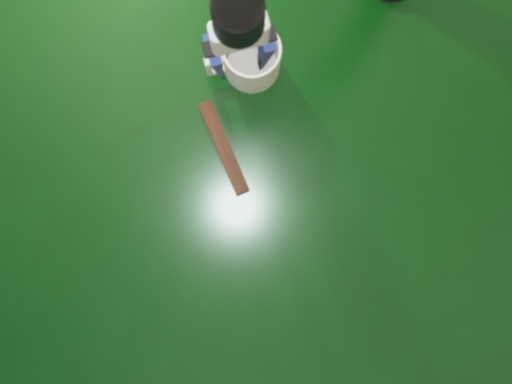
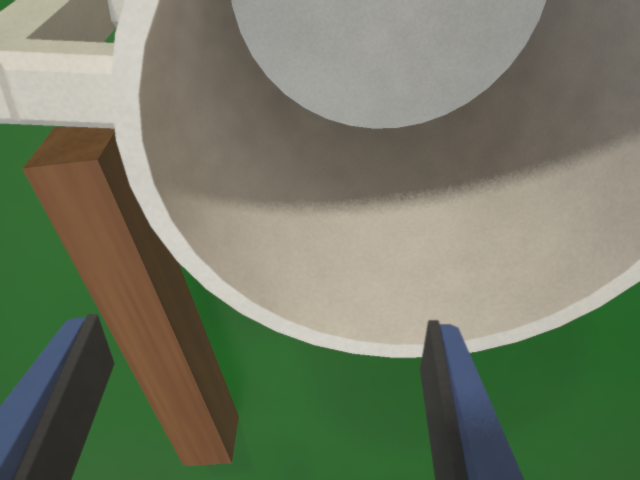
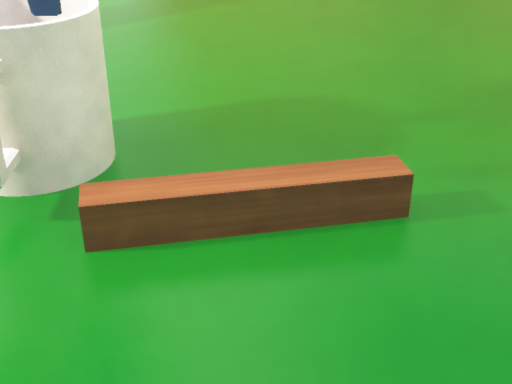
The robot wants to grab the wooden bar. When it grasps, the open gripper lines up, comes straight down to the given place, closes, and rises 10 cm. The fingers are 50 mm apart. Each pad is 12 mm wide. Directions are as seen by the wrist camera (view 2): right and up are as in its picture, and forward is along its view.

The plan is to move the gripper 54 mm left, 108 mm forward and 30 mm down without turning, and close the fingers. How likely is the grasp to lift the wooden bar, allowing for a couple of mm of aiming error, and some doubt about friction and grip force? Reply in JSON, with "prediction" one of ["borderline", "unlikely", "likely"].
{"prediction": "unlikely"}

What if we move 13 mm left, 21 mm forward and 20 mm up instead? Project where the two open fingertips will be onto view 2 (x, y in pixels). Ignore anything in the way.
(80, 216) and (336, 219)

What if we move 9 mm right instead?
(165, 338) and (482, 344)

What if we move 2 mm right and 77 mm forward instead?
(210, 293) and (382, 296)

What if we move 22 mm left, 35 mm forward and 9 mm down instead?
(64, 354) and (292, 358)
